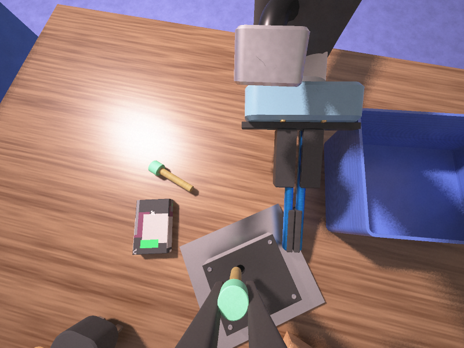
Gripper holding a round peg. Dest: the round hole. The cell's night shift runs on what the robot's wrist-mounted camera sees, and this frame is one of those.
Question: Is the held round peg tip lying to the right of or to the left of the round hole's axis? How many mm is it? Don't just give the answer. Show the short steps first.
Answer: Tip at (236, 272), round hole at (240, 269)
Gap along the axis ≈ 29.8 mm
Pushed straight in, it lands at (237, 264)
Its miss has a component of 3.3 px left
Scale that way ≈ 1.09 px/mm
Offset = 3.3 / 1.09 = 3.0 mm
=> left, 3.0 mm
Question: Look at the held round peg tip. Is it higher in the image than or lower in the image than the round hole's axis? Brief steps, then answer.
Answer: Tip at (236, 272), round hole at (240, 269)
Gap along the axis ≈ 29.8 mm
Pushed straight in, it lands at (237, 264)
Its miss has a component of 5.9 px toward the top of the picture
Scale that way ≈ 1.18 px/mm
Offset = 5.9 / 1.18 = 5.0 mm
=> higher
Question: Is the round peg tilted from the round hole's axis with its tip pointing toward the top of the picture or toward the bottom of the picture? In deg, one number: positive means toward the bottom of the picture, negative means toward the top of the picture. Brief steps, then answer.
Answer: Tip at (236, 272)
50 mm back along its center line: (233, 297)
If it were straight, that would be at (233, 296)
The difference has a component of 0.7 px toward the bottom of the picture
At about 2.15 px/mm, that's 0.7 / 2.15 = 0.3 mm
Its back end leans asin(0.3 / 50) = 0° that way
=> 0
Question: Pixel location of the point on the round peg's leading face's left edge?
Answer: (231, 272)
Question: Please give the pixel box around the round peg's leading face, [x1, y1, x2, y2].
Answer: [231, 267, 240, 277]
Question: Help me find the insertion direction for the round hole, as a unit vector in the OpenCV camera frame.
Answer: [0.02, 0.24, 0.97]
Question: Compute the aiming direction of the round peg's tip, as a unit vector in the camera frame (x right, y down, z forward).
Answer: [0.02, 0.23, 0.97]
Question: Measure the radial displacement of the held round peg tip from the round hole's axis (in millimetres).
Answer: 5.8 mm
